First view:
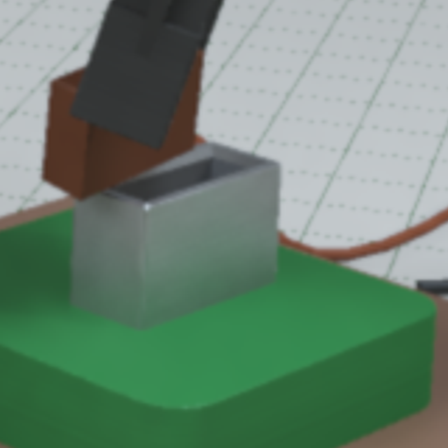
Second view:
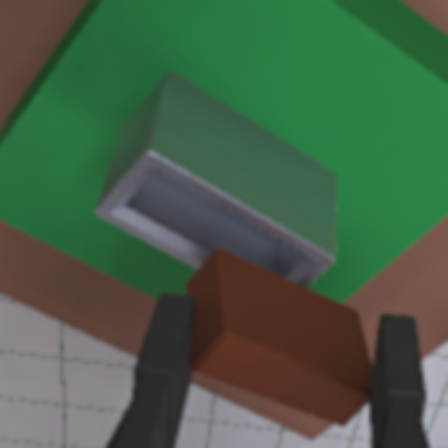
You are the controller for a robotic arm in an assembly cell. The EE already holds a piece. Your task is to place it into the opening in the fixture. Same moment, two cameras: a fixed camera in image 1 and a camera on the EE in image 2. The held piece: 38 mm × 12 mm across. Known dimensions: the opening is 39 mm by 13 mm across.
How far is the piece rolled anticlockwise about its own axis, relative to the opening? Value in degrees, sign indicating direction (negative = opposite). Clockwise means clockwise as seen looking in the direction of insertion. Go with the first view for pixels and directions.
1
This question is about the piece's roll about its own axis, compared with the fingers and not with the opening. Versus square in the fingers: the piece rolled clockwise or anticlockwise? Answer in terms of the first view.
clockwise
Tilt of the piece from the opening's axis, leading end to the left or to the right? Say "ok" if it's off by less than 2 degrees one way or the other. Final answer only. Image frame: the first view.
left
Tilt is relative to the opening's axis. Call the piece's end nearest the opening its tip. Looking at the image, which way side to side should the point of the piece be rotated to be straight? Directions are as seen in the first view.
Right
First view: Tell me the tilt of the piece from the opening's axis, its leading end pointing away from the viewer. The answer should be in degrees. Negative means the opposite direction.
11
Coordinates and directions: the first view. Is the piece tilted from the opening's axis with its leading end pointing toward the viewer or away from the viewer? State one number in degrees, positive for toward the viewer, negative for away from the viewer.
-11
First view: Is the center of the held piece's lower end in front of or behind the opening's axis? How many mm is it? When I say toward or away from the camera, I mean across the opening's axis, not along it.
in front, 11.3 mm
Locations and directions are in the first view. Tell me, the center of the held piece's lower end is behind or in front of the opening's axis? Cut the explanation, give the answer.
in front
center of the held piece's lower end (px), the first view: [118, 167]
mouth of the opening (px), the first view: [179, 172]
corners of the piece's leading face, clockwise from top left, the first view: [46, 183], [154, 135], [188, 152], [80, 201]
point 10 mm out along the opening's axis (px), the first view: [181, 130]
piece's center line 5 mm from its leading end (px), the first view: [120, 148]
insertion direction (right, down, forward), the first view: [-0.01, 0.98, 0.21]
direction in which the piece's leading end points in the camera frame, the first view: [-0.05, 0.92, 0.39]
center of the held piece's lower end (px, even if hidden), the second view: [274, 295]
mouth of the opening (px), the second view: [217, 238]
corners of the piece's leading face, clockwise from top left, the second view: [217, 248], [351, 309], [325, 337], [191, 280]
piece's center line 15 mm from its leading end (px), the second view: [281, 344]
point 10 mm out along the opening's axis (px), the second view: [211, 271]
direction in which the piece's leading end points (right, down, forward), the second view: [-0.16, -0.61, 0.78]
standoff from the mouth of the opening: 4.0 mm
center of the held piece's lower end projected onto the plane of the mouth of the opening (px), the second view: [275, 282]
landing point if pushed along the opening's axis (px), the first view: [117, 184]
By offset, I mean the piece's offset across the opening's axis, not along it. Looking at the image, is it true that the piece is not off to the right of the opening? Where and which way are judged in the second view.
No
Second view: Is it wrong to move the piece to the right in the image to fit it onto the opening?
Yes
